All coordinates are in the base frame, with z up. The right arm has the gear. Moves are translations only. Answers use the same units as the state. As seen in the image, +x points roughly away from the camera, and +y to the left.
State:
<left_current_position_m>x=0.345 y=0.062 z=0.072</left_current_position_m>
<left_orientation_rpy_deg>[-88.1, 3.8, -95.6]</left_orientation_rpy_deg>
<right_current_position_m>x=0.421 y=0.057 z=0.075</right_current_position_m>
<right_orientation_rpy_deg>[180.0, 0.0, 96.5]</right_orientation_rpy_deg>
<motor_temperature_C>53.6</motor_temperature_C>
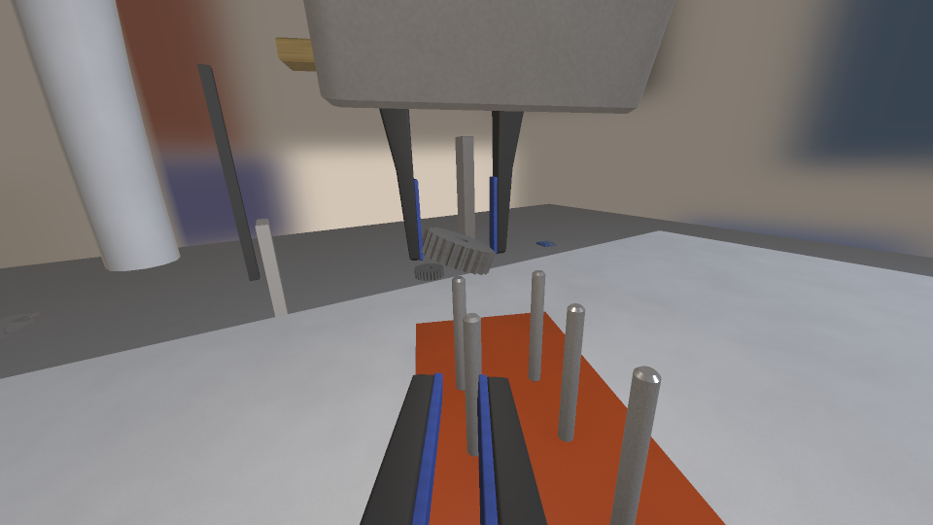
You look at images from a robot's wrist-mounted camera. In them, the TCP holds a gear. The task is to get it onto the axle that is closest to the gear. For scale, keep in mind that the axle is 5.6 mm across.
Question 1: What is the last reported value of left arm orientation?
[-88.1, 3.8, -95.6]

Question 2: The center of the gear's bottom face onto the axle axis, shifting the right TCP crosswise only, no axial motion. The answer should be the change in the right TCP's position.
x=-0.001 y=-0.001 z=0.000
